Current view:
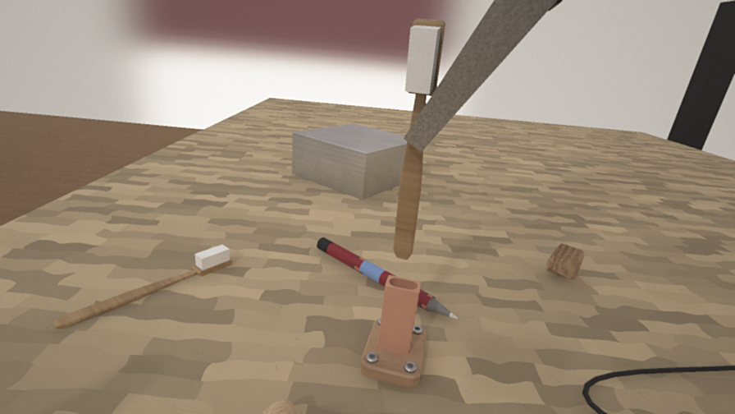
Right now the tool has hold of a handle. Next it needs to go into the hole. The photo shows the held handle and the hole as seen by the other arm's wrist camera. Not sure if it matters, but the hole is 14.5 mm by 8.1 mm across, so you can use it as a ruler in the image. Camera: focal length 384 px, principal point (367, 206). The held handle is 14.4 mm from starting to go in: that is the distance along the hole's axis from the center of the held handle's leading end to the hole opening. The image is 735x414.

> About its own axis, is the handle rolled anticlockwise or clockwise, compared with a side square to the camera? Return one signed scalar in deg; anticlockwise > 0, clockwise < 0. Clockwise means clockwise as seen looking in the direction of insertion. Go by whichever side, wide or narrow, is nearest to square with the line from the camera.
-8
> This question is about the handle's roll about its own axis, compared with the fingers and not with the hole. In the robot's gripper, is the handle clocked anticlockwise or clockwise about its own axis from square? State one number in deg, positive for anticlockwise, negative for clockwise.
0
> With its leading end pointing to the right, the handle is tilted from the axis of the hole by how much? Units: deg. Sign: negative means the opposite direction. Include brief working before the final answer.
Leading end at (402, 257)
50 mm back along its center line: (412, 163)
If it were straight, that would be at (416, 158)
The difference has a component of 2.2 px to the left
At about 2.33 px/mm, that's 2.2 / 2.33 = 0.9 mm
Its back end leans asin(0.9 / 50) = 1° that way, so its leading end points to the right
Answer: 1
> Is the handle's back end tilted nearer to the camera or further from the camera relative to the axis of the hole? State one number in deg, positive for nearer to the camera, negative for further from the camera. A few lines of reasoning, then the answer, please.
If it were straight, the handle would be seen about 61° from end-on
It's seen about 53° from end-on
Its back end leans 61 - 53 = 8° nearer to the camera, so its leading end points further from the camera
Answer: 8
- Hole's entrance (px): (403, 283)
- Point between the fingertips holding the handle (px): (415, 141)
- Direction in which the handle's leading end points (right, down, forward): [-0.05, 0.86, 0.50]
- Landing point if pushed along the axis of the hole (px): (398, 282)
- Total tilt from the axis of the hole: 8°
